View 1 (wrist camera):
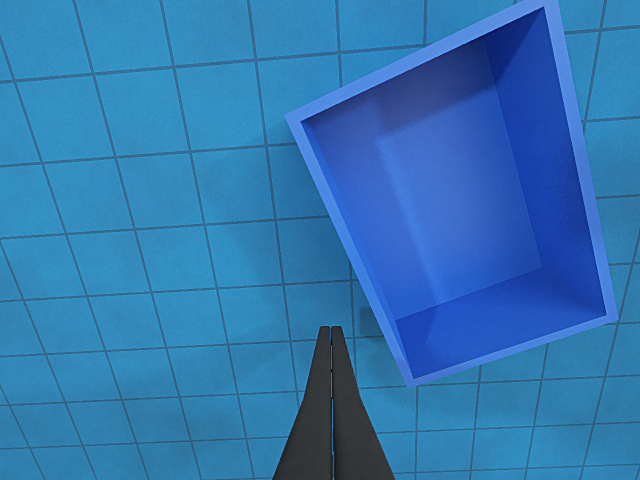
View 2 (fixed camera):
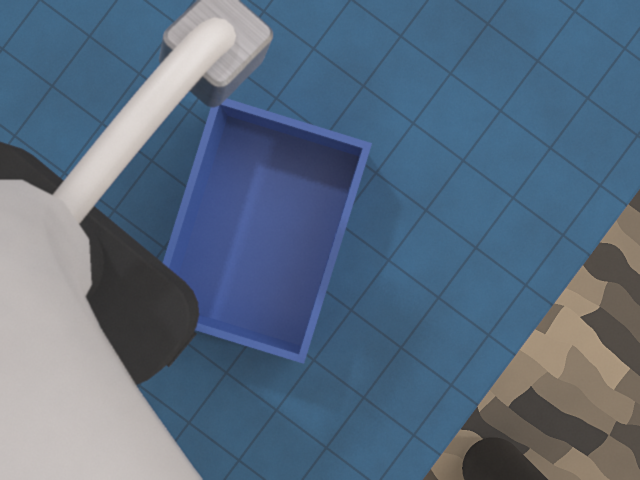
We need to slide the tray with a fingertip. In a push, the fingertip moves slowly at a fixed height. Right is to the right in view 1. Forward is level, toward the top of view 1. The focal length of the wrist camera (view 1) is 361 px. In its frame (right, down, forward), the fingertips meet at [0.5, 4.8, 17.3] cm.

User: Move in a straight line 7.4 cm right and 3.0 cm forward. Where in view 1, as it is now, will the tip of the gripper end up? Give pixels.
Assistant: [496, 285]

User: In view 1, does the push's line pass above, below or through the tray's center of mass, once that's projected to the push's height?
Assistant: Below it

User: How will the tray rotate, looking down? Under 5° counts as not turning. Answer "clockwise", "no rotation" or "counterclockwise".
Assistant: counterclockwise

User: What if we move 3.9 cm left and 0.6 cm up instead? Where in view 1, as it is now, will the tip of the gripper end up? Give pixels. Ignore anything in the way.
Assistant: [247, 346]

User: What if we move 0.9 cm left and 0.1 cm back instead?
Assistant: [311, 341]

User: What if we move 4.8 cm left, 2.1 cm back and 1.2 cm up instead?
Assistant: [229, 391]

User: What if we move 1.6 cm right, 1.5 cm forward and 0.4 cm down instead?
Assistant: [364, 307]

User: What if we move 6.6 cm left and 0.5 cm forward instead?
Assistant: [192, 330]
